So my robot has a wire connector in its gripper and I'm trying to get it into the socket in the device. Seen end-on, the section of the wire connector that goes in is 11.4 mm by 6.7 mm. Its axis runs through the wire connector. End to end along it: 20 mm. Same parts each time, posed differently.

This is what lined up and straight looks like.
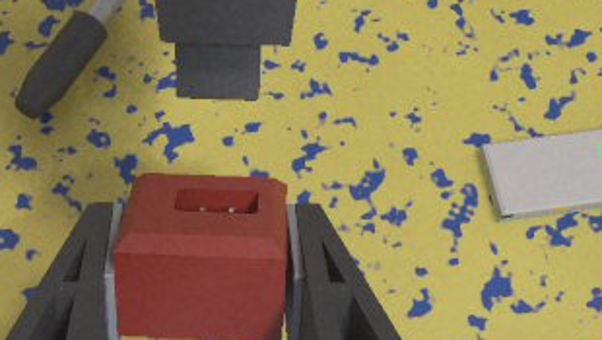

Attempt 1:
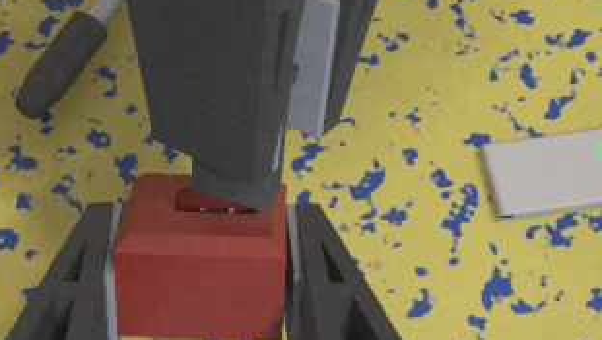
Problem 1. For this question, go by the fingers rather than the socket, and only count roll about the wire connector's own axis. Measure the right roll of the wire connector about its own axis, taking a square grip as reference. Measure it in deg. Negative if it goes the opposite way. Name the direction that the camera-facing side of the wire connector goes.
15.8

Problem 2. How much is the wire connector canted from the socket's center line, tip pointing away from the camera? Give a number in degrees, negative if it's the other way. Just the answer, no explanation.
8.0

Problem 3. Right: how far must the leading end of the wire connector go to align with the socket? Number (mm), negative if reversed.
-2.7

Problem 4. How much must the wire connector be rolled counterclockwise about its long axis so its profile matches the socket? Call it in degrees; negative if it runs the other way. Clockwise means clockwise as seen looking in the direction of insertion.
17.7

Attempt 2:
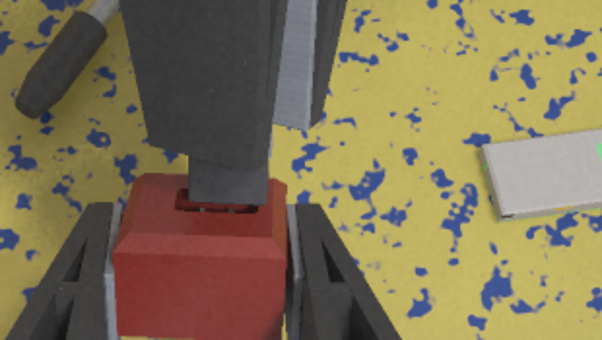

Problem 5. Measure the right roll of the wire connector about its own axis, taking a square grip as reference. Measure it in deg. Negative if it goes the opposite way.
25.2

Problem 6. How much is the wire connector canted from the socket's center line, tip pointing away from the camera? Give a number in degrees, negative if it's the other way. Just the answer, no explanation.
0.0

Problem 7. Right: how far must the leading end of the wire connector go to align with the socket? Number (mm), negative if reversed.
-1.7

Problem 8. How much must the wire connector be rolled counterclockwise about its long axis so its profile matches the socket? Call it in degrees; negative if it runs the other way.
1.3

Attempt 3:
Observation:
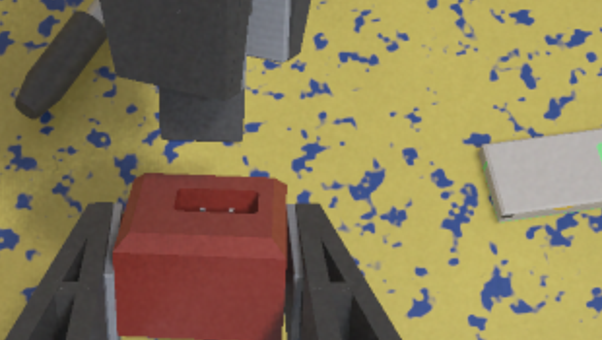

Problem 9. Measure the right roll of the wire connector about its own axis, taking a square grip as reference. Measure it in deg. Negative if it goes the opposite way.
26.9

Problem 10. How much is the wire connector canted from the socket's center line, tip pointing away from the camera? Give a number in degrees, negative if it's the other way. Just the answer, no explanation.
0.0

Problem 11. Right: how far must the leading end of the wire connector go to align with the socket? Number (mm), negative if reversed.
2.1

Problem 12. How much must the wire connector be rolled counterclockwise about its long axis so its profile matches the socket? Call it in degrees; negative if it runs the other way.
-0.4

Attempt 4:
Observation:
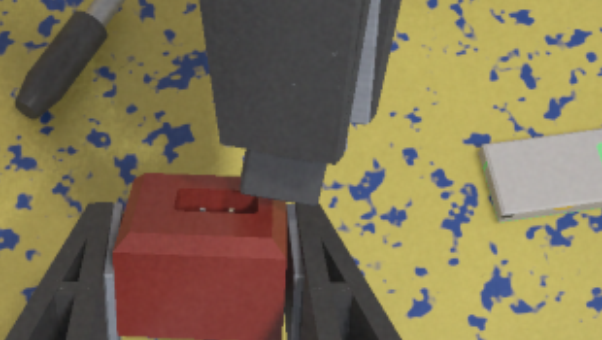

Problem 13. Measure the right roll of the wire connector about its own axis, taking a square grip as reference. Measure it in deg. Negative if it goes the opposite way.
20.6

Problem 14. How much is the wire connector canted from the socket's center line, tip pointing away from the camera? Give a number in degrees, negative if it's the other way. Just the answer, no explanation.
-2.3

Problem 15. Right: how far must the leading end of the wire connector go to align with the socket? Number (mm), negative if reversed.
-8.9

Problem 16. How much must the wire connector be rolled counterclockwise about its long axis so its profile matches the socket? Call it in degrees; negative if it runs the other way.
-1.3

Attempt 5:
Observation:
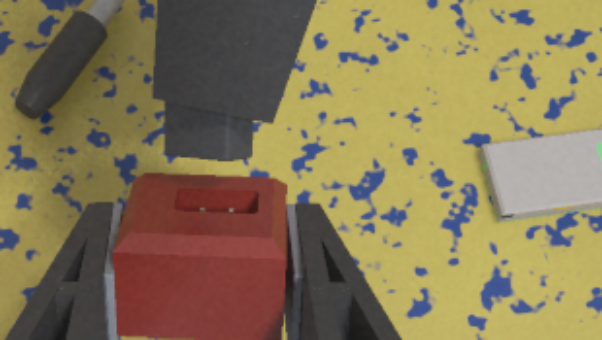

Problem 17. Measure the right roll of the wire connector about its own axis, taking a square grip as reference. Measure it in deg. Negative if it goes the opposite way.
-30.4

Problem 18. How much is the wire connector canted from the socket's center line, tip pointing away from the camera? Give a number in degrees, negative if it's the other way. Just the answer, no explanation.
-18.3

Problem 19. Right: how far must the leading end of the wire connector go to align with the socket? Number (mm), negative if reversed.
1.4

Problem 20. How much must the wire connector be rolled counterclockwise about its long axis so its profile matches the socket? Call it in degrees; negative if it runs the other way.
31.9
